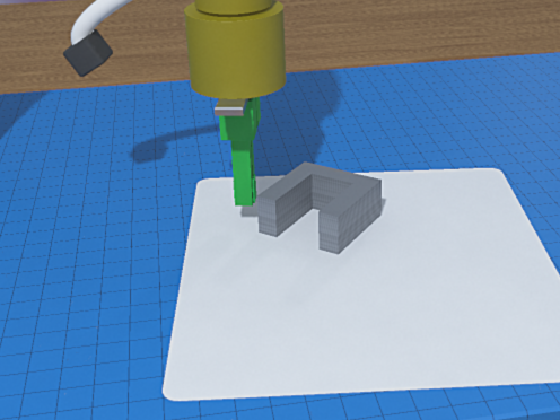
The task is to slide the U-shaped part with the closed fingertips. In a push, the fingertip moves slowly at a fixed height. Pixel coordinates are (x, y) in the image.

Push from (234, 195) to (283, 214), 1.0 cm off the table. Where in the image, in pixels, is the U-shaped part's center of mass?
(324, 202)

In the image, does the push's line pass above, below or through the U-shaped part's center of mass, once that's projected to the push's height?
Below it

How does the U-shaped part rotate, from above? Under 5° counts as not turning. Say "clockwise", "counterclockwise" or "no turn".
counterclockwise
